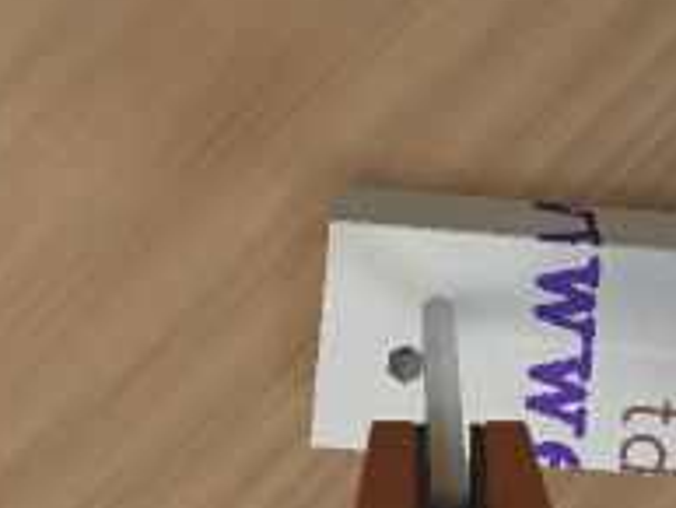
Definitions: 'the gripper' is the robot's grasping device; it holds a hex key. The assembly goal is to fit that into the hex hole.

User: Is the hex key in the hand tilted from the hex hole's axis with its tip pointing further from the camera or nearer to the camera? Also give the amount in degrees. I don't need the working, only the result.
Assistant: Further, 3°

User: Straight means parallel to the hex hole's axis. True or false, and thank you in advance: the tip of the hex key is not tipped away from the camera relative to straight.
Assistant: False

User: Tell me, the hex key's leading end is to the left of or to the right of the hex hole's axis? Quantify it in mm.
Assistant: Right, 4.4 mm

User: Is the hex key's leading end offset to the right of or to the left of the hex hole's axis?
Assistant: Right

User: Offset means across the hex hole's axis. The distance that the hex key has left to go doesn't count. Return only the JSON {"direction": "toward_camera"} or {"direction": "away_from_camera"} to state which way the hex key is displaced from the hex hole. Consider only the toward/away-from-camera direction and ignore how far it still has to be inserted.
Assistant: {"direction": "toward_camera"}

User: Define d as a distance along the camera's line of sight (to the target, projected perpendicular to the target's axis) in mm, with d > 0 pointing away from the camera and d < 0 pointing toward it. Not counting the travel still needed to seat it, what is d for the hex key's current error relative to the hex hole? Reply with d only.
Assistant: -7.1

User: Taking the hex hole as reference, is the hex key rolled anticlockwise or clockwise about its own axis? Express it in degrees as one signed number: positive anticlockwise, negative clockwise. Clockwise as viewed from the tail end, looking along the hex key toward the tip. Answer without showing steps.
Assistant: 4
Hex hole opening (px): (405, 364)
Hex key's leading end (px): (437, 312)
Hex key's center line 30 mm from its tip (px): (445, 465)
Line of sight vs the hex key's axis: 29°
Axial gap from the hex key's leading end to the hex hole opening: 0.3 mm
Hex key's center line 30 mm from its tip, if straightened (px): (444, 478)
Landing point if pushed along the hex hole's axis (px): (437, 310)
